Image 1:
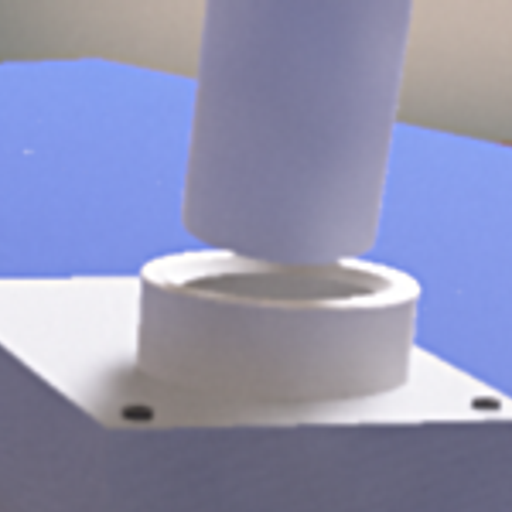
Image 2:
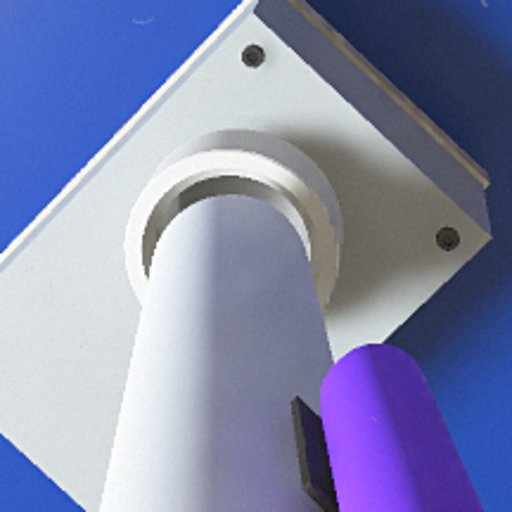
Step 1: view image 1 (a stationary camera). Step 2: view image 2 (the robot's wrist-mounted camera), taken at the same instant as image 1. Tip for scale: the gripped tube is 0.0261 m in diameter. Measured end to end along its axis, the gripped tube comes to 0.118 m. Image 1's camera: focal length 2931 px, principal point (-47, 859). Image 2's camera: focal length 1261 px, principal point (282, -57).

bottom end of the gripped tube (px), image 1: (278, 227)
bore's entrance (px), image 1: (279, 277)
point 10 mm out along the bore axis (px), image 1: (285, 202)
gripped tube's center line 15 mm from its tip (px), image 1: (293, 117)
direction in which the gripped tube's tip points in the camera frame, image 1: [-0.07, 0.83, 0.55]
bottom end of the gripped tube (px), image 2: (230, 273)
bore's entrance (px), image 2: (230, 255)
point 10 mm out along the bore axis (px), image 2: (222, 279)
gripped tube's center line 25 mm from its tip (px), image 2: (231, 320)
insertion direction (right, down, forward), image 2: [0.10, -0.15, 0.98]
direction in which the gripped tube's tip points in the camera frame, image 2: [-0.05, -0.02, 1.00]
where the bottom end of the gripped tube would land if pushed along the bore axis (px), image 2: (236, 257)
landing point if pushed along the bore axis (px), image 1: (274, 278)
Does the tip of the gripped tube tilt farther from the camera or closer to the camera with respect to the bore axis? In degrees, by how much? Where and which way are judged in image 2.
10° farther
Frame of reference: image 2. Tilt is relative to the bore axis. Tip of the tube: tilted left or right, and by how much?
Left by 5°
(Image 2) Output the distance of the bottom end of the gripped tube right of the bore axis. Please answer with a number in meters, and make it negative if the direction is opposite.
0.0010
